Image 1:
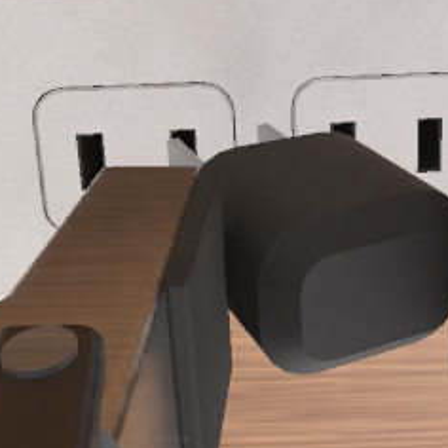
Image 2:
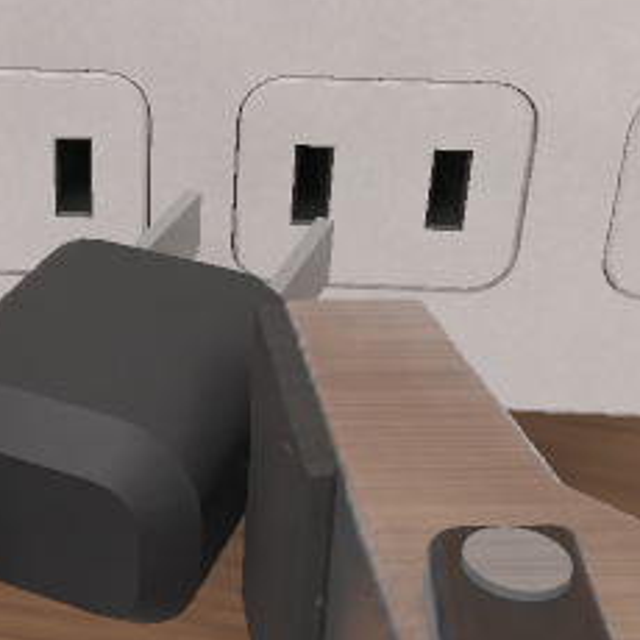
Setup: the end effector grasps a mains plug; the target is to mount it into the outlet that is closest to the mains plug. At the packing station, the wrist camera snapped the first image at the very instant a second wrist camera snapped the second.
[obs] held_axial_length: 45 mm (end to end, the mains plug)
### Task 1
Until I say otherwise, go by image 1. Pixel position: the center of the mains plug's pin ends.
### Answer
(218, 152)

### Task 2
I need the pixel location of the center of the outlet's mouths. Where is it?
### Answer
(138, 159)

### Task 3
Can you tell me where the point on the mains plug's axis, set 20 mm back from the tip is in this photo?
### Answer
(277, 203)

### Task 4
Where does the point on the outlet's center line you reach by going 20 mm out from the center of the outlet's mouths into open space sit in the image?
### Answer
(121, 217)

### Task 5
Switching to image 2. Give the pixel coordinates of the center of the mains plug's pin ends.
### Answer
(258, 233)

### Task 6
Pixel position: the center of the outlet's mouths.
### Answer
(380, 188)

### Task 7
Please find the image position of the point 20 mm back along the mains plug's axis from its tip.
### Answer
(172, 338)

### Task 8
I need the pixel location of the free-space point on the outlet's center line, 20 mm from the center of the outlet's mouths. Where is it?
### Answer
(404, 296)

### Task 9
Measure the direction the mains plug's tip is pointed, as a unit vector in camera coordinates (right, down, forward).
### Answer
[0.43, -0.42, 0.80]

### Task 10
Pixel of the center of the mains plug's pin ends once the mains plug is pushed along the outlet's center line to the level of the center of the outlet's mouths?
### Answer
(257, 207)

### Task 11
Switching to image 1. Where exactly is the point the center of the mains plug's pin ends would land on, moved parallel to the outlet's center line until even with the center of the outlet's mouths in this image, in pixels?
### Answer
(219, 139)

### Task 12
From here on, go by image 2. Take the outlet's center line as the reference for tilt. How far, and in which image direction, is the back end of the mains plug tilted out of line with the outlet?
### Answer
21° to the left

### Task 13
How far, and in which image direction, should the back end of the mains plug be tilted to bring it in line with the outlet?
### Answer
21° to the right

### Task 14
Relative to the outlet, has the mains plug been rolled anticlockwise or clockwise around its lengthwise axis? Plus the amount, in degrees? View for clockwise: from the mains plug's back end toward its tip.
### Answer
0°

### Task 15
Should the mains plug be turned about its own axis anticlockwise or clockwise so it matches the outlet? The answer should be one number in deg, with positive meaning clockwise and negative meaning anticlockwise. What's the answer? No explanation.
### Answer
0

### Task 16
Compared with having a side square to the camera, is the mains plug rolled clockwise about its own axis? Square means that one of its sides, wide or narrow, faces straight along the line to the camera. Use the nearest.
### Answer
No

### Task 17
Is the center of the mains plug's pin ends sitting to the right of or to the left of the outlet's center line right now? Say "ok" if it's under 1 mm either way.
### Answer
Left

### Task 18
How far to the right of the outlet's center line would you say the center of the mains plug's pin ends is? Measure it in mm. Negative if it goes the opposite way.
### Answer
-11.6
